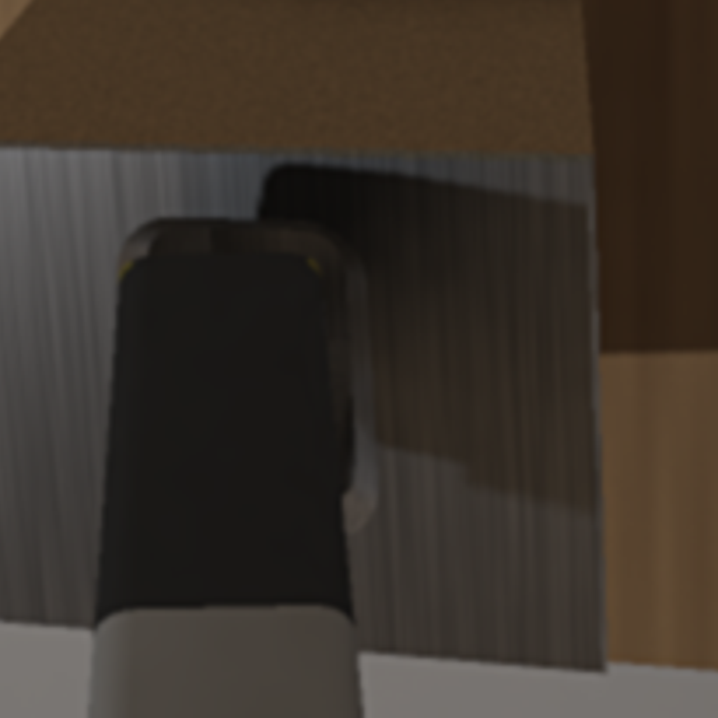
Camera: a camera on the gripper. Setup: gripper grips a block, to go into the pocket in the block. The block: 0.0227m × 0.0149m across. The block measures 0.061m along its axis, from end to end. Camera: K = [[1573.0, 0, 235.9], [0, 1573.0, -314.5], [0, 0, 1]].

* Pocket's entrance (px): (247, 380)
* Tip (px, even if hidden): (220, 370)
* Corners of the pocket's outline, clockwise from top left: (137, 237), (340, 244), (356, 522), (158, 508)
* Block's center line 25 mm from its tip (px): (225, 684)
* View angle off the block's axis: 44.4 deg
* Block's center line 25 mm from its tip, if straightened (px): (141, 615)
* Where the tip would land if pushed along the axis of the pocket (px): (243, 301)
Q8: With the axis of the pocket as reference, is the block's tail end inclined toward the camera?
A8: No
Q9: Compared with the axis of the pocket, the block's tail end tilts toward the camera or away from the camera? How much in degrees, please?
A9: Away, 7.8 deg
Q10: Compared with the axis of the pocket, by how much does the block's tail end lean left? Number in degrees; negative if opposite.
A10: -14.0
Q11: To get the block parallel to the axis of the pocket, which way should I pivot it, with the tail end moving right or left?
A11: Left
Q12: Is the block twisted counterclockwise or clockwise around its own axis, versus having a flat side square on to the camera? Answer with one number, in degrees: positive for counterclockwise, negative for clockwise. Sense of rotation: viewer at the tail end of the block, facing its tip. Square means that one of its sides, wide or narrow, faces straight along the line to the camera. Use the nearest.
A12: 0.0
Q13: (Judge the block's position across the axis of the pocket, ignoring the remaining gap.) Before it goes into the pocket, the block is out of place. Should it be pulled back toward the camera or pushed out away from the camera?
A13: Pushed out
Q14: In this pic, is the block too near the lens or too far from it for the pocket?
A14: Too near
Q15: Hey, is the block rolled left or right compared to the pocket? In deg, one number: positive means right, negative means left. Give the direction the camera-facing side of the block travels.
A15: +4.1
